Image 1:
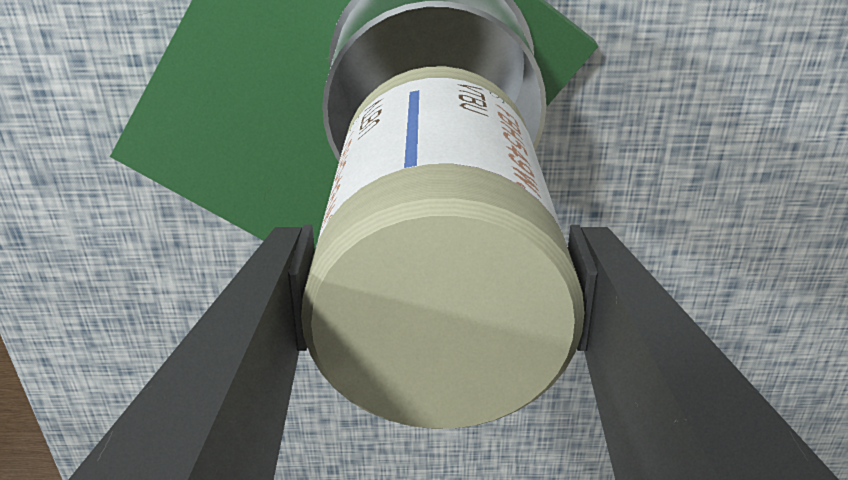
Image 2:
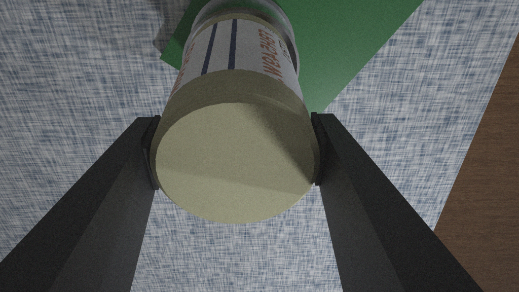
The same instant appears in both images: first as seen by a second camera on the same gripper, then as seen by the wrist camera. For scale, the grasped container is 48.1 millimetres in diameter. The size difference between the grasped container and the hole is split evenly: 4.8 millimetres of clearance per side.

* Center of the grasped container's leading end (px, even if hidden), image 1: (437, 155)
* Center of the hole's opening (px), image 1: (434, 115)
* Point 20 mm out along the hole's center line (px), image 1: (436, 146)
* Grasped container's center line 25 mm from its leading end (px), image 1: (438, 197)
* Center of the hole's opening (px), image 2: (241, 69)
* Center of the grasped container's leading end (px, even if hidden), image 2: (239, 65)
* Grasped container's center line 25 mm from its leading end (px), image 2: (238, 89)
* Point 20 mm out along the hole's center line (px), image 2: (240, 84)
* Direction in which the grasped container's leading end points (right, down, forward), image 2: [-0.04, -0.59, 0.80]
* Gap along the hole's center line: 12 mm
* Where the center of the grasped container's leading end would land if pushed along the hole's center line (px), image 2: (239, 57)
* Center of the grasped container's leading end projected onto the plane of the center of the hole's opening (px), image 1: (436, 137)
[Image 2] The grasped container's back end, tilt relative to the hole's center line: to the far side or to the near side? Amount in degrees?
3.0 degrees to the far side
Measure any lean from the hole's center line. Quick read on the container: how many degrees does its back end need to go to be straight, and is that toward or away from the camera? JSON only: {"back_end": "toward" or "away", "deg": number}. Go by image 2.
{"back_end": "toward", "deg": 3.0}
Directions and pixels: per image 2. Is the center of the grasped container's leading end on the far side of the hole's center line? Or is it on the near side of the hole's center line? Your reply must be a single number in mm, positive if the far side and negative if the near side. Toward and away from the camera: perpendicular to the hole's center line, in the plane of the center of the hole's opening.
-6
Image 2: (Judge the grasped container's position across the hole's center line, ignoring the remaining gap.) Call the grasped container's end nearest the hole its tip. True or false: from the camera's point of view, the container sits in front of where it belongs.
True
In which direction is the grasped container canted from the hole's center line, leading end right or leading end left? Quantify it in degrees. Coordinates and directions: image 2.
1.3 degrees left
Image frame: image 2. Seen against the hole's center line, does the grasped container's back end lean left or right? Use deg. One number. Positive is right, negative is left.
1.3
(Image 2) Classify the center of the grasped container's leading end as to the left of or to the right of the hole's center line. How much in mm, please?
1 mm left
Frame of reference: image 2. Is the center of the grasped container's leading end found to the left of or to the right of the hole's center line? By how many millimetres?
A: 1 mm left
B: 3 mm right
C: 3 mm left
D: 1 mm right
A
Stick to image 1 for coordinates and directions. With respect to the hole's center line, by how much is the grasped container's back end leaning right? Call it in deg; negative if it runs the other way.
-0.7
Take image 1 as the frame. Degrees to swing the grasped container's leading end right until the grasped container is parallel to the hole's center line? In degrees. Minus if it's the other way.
-0.7
